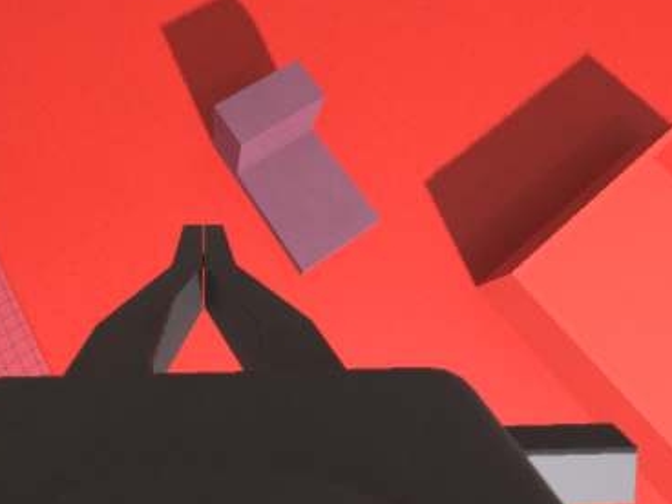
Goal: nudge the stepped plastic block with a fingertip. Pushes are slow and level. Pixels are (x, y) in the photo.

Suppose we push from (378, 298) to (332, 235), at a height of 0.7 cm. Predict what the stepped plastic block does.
It slides along with almost no turn.
